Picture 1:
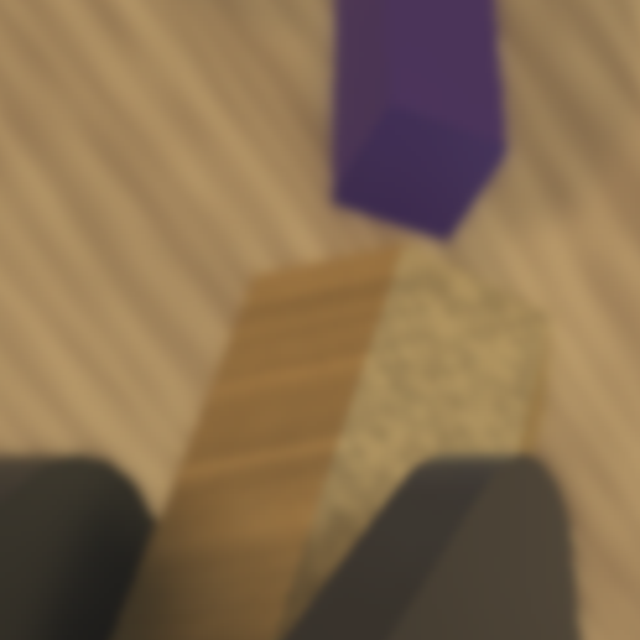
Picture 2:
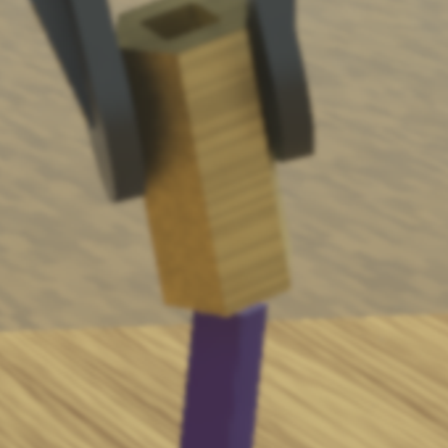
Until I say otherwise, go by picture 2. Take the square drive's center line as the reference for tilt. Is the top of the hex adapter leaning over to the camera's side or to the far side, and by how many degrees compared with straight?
To the camera's side, 15 degrees.
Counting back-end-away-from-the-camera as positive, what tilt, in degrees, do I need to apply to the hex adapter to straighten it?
15 degrees
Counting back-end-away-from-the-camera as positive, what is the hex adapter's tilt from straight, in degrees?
-15 degrees
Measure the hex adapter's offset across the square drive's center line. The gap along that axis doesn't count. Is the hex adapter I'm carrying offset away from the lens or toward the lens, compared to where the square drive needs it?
It's offset toward the lens.
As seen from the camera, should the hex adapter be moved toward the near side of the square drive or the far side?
far
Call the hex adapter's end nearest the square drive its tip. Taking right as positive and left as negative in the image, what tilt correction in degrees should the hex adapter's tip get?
-14°
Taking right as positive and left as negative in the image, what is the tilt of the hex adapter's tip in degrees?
14°
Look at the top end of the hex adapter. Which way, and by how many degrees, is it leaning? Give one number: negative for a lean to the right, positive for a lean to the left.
+14°
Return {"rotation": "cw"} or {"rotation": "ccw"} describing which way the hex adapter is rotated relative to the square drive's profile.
{"rotation": "cw"}
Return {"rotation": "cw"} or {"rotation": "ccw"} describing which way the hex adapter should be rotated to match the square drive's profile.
{"rotation": "ccw"}
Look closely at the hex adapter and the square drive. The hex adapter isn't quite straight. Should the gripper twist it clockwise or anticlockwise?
anticlockwise
